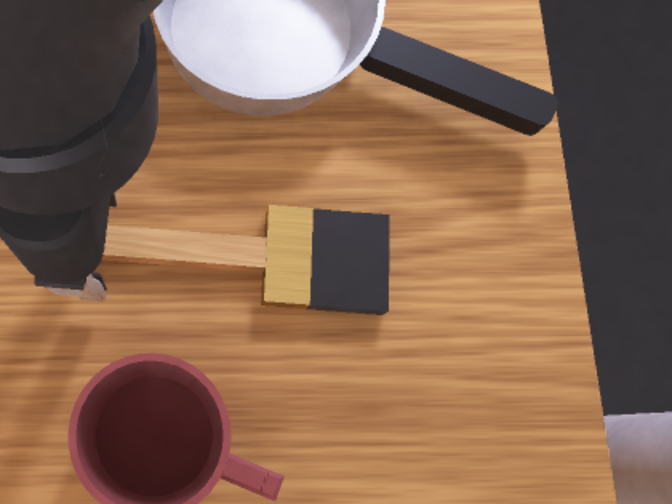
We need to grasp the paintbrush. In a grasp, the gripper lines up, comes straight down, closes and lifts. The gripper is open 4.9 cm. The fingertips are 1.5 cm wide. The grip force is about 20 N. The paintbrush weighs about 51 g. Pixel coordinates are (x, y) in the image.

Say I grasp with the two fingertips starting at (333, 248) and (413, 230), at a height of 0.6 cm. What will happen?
A finger hits the paintbrush on the way in.
